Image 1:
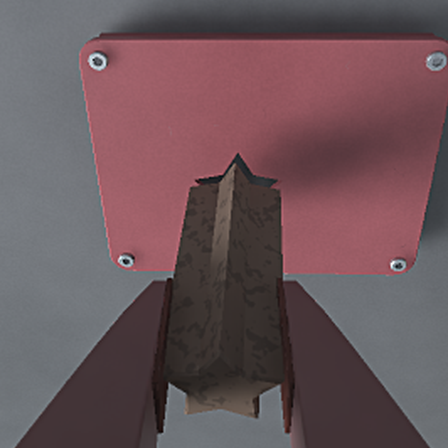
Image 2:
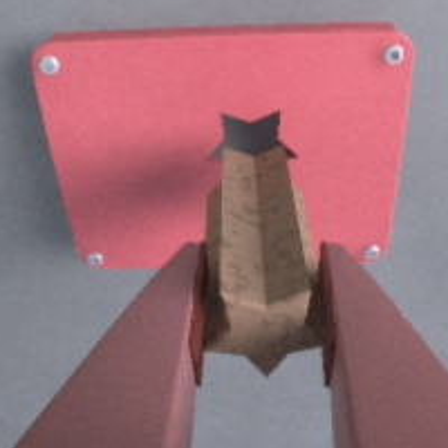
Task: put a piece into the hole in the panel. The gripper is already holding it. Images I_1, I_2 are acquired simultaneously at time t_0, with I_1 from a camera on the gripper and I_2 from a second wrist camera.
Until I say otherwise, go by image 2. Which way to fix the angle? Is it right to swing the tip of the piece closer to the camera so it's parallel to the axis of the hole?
Yes

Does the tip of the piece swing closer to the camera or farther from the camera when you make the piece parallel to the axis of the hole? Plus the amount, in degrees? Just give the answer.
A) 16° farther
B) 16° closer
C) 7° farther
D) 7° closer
D

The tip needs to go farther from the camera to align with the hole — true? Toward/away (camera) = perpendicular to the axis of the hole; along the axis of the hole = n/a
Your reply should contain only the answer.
No

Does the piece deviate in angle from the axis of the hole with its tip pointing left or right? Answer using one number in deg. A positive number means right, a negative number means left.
-1
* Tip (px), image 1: x=235, y=197
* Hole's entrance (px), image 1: x=238, y=192
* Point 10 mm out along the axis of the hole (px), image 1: x=237, y=212
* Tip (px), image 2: x=254, y=180
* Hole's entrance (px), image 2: x=251, y=146
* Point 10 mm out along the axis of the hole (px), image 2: x=251, y=168
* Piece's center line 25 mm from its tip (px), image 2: x=258, y=238
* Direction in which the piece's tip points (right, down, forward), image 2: [-0.06, -0.37, 0.93]
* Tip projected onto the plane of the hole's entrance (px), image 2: x=253, y=159
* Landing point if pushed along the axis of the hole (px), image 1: x=236, y=179

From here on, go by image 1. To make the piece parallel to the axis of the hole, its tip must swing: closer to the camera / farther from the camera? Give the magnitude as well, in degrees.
7° farther
